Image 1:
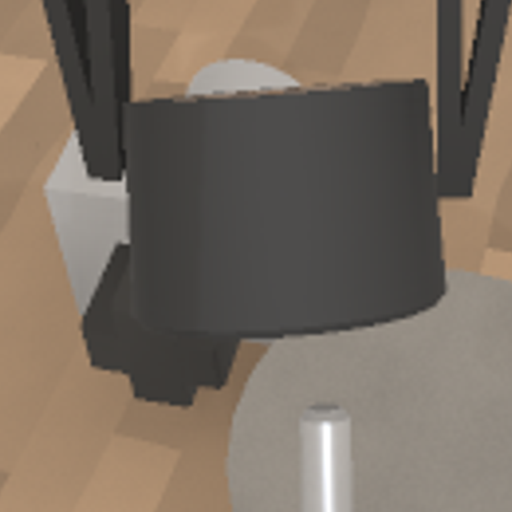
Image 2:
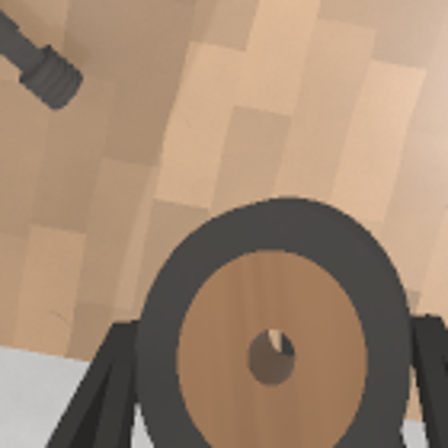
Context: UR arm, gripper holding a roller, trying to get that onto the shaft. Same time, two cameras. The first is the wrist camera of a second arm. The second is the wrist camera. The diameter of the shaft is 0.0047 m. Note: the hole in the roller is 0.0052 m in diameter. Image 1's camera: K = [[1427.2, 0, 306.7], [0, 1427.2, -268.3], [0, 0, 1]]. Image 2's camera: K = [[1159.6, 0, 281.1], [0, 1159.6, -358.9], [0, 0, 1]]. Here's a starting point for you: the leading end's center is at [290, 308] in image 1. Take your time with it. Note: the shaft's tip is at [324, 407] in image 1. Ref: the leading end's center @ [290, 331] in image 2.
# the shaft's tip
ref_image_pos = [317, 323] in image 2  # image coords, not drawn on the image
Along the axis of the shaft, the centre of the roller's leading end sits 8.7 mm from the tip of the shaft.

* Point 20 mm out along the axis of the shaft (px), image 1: [319, 185]
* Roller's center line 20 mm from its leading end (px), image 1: [276, 93]
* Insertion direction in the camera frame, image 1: [0.02, 0.97, -0.22]
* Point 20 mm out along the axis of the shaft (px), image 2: [311, 344]
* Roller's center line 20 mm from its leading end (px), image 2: [271, 357]
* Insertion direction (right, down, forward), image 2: [0.06, 0.41, 0.91]
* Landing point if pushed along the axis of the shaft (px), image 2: [293, 323]
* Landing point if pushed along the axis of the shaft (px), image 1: [292, 407]
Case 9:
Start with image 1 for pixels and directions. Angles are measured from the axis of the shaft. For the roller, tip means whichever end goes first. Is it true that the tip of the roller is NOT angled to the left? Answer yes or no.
yes
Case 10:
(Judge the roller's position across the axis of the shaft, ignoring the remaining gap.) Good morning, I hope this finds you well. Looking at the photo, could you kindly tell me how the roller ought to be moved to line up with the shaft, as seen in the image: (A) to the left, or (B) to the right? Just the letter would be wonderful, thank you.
B
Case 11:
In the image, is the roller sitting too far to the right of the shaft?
No
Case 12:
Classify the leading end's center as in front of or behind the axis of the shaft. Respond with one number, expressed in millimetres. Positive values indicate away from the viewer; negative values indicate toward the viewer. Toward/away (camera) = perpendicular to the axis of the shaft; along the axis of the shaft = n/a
0
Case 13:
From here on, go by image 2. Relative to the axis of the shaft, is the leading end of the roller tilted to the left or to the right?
Right
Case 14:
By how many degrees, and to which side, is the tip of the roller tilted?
2.8° to the right
